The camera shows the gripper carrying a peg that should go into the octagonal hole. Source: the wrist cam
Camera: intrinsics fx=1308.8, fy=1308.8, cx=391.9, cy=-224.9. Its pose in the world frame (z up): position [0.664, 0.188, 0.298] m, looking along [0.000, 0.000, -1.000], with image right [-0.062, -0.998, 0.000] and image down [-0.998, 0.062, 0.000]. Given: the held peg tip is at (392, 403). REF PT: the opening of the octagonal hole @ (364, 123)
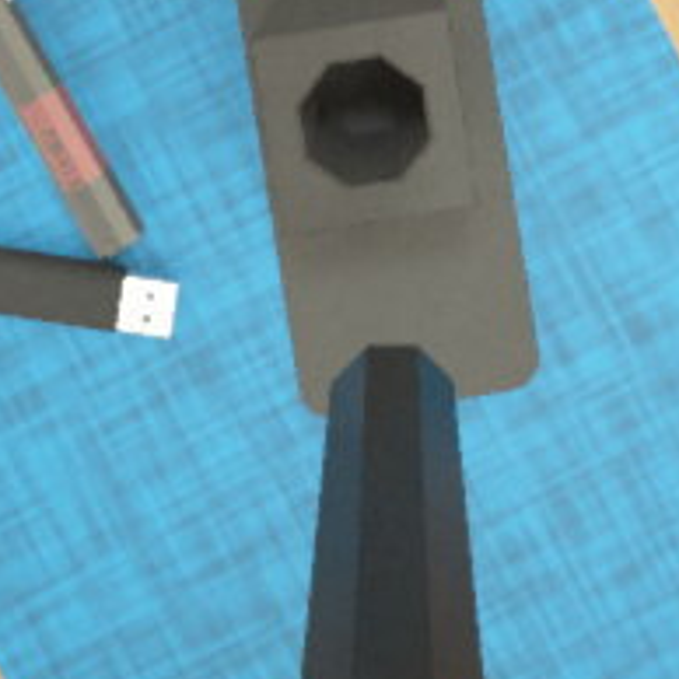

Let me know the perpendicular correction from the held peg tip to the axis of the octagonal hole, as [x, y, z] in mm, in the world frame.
[41.3, 2.8, 0.0]
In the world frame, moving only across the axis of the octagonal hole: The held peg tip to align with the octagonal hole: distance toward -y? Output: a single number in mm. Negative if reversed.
-2.8
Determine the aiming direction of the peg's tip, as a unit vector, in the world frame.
[0.00, 0.00, -1.00]
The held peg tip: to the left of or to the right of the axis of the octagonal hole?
Right
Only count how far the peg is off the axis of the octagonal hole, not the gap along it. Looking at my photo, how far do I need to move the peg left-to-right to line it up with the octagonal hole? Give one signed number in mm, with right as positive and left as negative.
-6.6 mm
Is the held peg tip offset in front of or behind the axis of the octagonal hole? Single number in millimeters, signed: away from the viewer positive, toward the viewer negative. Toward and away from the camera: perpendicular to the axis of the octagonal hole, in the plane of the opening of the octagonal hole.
40.9
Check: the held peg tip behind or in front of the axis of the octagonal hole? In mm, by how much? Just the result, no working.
40.9 mm behind
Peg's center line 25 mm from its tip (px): (392, 482)
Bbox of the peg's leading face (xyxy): [338, 349, 446, 458]
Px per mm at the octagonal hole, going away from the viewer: 5.2
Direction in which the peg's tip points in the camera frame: [0.00, 0.00, 1.00]
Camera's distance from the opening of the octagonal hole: 26.2 cm
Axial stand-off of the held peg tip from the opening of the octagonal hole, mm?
Unclear when looking along the axis: roughly 6 to 34 mm. A look from the side would settle it.
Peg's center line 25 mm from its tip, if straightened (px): (392, 482)
